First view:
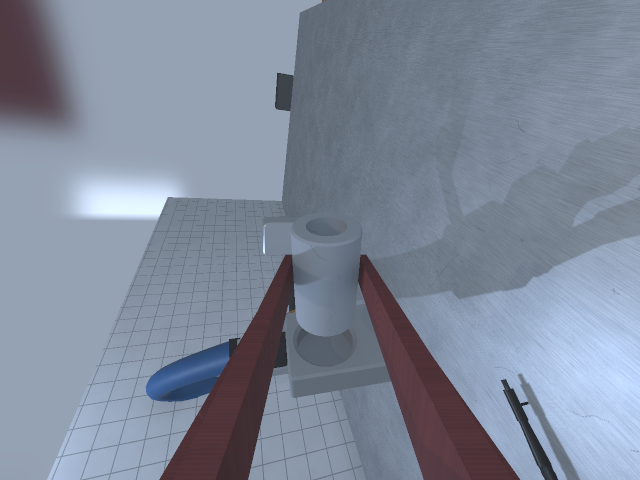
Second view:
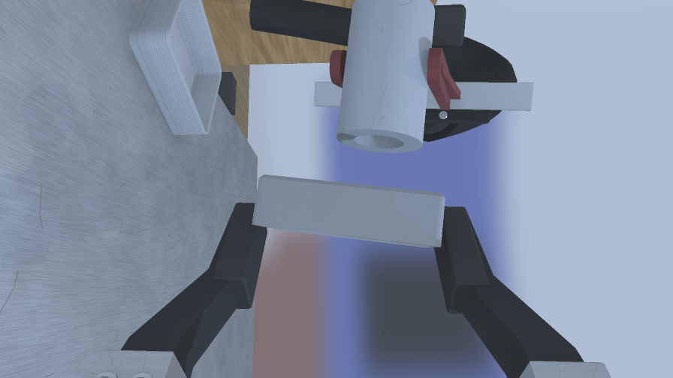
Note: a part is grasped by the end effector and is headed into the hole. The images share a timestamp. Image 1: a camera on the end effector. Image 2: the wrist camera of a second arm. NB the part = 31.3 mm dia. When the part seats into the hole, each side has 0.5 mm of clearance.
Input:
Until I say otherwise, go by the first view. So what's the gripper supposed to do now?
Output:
It's lined up and straight, so guide it straight in.
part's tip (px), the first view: x=325, y=312
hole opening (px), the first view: x=324, y=337
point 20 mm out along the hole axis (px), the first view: x=325, y=312
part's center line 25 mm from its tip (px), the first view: x=325, y=275
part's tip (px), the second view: x=378, y=142
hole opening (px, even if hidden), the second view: x=373, y=195
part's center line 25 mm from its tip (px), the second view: x=385, y=77
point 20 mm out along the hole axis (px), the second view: x=379, y=141
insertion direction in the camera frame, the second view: [-0.12, 0.98, -0.13]
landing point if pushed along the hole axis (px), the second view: x=373, y=195
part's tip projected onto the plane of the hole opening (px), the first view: x=324, y=337
